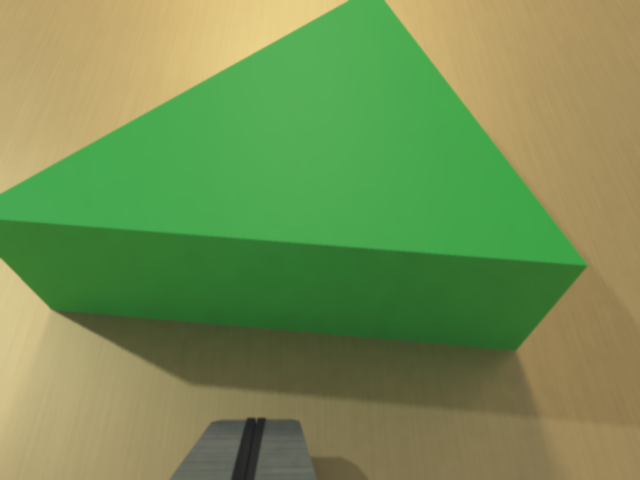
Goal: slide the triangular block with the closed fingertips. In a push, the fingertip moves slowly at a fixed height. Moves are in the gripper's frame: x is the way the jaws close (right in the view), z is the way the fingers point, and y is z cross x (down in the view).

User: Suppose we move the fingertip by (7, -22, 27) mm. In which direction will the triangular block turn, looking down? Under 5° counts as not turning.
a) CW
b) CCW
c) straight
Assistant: c
